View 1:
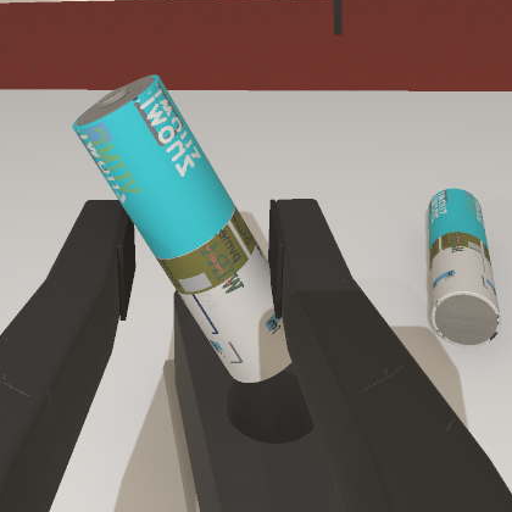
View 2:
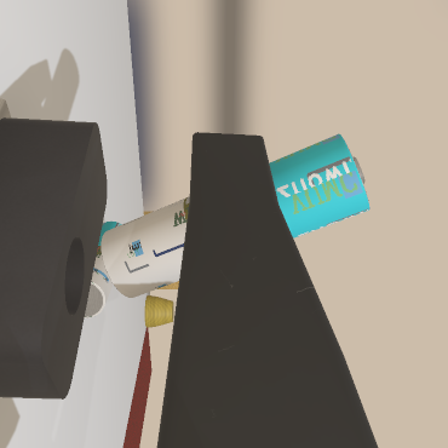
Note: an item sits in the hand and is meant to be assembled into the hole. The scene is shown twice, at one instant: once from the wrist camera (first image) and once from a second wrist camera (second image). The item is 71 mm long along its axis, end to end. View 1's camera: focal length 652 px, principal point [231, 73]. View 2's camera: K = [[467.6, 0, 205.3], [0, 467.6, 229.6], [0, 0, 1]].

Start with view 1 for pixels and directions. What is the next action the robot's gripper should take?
Tilt the item's back end 29° to the right, pivoting on its tip. Move the item 1.7 mm to the right and 4.1 mm toward the viewer. Then guide it straight in.
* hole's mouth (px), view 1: [272, 403]
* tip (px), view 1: [267, 347]
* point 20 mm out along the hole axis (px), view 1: [275, 332]
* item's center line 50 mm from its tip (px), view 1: [162, 176]
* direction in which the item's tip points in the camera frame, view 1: [0.48, 0.85, 0.23]
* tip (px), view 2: [120, 264]
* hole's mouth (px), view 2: [75, 275]
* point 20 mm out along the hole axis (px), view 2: [145, 278]
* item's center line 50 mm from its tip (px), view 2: [281, 200]
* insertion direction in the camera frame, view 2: [-1.00, -0.04, -0.04]
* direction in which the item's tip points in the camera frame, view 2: [-0.90, 0.36, 0.25]
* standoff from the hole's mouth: 12.4 mm
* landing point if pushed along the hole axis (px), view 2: [78, 262]
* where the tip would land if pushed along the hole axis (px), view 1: [266, 390]
